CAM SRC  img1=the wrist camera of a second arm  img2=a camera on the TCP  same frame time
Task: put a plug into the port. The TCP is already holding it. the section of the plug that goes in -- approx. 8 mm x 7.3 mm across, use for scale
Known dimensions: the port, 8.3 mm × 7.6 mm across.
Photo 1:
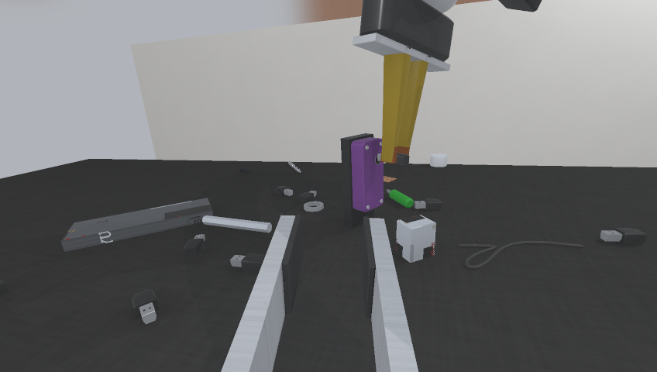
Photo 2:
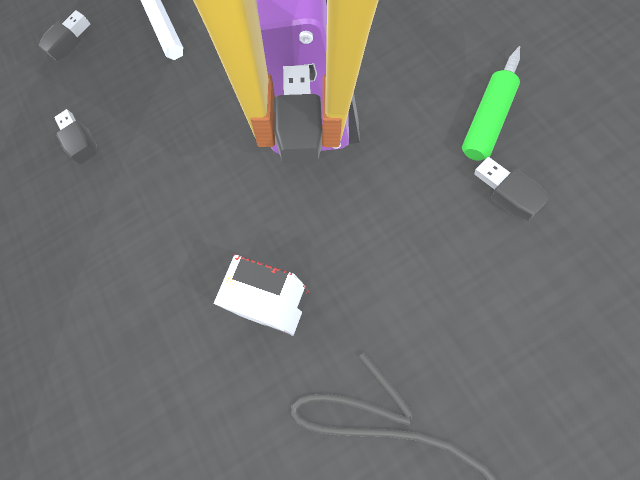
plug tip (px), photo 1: (379, 157)
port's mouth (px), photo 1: (378, 160)
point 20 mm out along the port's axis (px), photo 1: (394, 162)
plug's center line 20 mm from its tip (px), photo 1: (396, 158)
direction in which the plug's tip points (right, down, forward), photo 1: [-0.72, -0.15, 0.68]
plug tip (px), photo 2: (296, 73)
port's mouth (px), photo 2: (302, 73)
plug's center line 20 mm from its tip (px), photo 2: (298, 127)
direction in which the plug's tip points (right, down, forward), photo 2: [-0.05, -0.94, 0.35]
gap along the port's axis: 2.6 mm
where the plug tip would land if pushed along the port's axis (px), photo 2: (296, 66)
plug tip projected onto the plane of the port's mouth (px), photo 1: (377, 156)
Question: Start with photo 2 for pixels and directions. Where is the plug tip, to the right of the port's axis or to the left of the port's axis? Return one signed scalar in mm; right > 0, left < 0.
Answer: -2.0
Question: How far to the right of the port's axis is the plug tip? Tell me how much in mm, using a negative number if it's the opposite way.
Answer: -2.0
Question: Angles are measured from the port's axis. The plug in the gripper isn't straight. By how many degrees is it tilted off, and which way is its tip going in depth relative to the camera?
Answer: 2°, tip away from the camera
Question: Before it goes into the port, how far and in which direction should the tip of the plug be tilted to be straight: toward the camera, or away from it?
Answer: 2° toward the camera
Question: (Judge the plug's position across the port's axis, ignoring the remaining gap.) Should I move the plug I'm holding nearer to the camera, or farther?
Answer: I should move it farther.
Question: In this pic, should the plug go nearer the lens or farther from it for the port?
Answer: Farther
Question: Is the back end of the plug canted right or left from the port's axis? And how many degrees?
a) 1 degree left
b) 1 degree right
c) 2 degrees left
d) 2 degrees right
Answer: d
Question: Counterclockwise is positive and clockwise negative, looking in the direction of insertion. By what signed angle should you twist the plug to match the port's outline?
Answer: +10°
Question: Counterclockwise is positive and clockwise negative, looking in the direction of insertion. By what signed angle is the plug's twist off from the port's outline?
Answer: -10°
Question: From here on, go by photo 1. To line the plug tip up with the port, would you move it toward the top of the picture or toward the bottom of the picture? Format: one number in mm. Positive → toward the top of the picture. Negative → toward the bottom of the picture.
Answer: -3.4
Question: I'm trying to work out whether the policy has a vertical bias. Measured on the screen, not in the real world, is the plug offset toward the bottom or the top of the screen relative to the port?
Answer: Top
